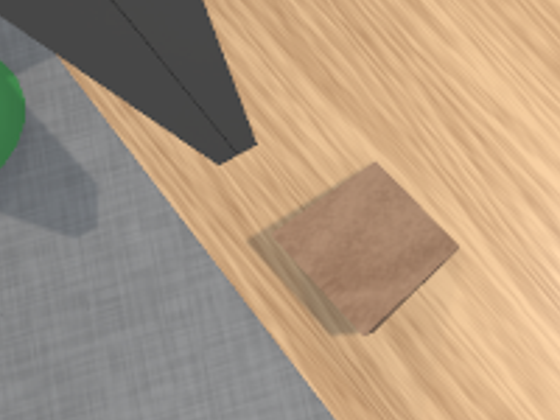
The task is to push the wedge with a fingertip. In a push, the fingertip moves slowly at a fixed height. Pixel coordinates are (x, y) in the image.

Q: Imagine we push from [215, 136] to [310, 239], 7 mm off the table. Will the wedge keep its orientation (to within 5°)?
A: No
